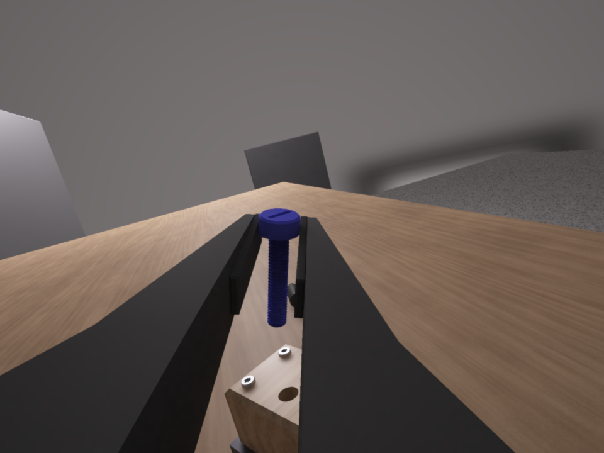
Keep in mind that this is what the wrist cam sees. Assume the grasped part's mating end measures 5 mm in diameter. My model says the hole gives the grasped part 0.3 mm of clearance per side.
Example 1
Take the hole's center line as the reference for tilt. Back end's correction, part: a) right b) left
b
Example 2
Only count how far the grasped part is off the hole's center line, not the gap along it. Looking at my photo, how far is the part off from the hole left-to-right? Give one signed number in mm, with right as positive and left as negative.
+2.4 mm
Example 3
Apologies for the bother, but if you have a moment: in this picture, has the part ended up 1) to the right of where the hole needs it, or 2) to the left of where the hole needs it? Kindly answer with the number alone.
1
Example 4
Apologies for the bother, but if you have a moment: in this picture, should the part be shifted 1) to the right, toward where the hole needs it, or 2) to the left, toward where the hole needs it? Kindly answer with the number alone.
2
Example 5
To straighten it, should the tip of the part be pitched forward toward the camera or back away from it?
The tip should be pitched forward toward the camera.
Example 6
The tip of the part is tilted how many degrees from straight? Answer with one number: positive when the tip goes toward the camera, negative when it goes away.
-13°
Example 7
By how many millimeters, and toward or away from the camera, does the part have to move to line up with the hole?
1.0 mm toward the camera.
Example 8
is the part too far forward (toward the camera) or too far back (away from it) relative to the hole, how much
too far back, 1.0 mm
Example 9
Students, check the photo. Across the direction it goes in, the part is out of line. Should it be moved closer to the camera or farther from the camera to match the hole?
Closer
